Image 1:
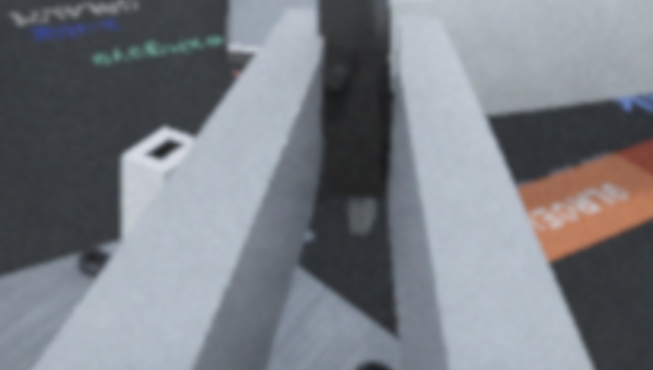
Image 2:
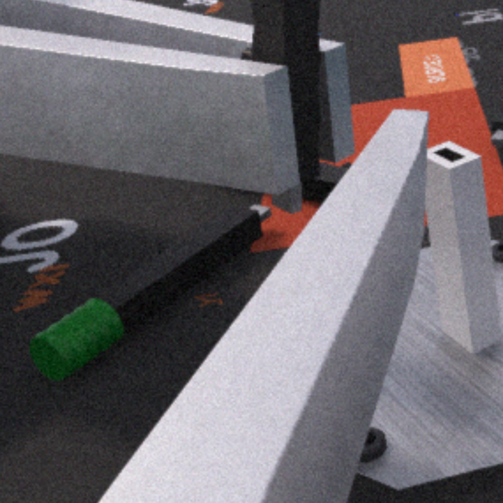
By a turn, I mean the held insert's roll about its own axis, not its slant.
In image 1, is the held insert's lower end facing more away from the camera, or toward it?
Away
